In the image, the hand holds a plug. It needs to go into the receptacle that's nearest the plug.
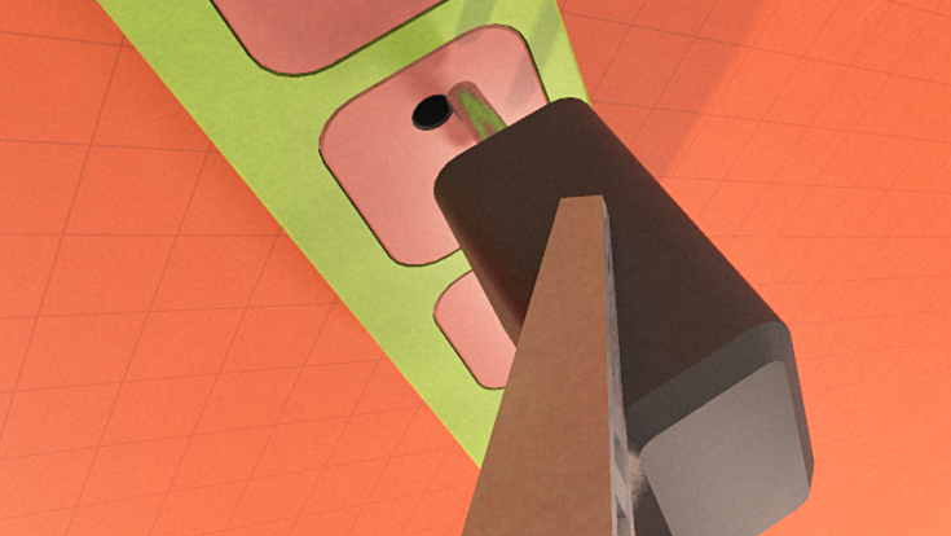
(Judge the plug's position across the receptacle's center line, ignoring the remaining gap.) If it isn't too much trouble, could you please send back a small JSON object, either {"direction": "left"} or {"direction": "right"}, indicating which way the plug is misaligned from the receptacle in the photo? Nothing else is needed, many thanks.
{"direction": "right"}

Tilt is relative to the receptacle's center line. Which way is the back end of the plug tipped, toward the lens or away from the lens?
Toward the lens

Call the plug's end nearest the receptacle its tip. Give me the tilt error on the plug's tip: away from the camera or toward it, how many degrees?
Away from the camera, 6°

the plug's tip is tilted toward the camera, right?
no

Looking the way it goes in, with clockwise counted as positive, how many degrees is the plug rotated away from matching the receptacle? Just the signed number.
+2

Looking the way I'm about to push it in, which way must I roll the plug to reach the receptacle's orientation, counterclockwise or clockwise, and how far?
Counterclockwise, 2°.

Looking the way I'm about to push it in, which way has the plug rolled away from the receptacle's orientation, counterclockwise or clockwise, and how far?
Clockwise, 2°.

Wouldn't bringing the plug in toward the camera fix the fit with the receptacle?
No
